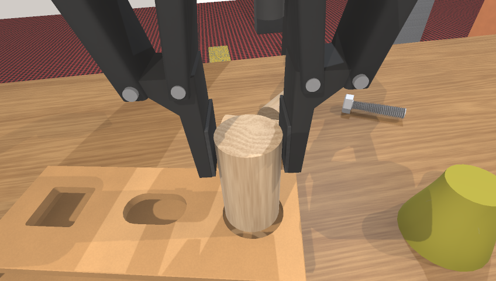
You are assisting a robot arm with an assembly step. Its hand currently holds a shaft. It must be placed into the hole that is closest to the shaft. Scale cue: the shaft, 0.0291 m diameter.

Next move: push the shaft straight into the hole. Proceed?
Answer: Yes. It's lined up and straight, so push it straight in.
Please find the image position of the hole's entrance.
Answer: (252,211)
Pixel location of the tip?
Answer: (251,208)
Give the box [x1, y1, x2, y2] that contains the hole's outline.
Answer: [222, 187, 283, 238]
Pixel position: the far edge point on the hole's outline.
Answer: (251,187)
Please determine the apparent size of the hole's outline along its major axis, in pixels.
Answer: 61 px
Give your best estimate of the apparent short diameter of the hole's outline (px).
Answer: 51 px
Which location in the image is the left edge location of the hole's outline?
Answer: (222,212)
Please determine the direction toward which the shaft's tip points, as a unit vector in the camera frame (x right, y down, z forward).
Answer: [0.04, 0.77, 0.64]
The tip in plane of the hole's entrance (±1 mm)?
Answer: No
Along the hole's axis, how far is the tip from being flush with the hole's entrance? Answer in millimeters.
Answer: 3 mm
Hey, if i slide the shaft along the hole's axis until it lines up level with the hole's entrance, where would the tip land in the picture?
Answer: (252,211)
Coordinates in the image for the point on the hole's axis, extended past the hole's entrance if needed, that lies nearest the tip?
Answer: (252,207)
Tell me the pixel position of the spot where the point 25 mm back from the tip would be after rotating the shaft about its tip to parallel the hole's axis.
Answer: (250,176)
